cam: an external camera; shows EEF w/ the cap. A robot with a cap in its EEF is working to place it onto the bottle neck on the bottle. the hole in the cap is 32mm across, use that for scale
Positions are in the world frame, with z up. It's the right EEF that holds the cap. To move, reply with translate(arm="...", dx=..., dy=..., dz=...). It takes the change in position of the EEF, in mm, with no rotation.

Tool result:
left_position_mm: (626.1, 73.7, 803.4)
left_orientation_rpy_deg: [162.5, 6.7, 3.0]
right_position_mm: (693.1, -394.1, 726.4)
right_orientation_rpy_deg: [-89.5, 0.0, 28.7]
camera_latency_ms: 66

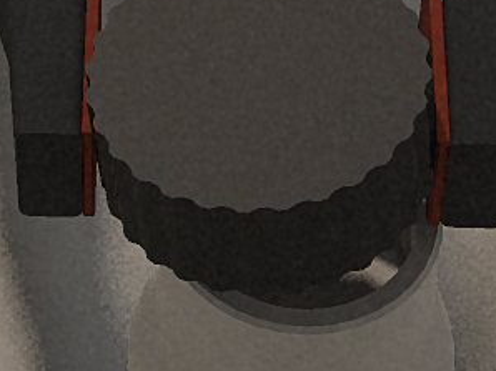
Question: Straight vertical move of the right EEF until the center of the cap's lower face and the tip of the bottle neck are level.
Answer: translate(arm="right", dx=0.0, dy=0.0, dz=-10.4)

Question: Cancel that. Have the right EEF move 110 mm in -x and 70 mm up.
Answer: translate(arm="right", dx=-110.0, dy=0.0, dz=70.0)
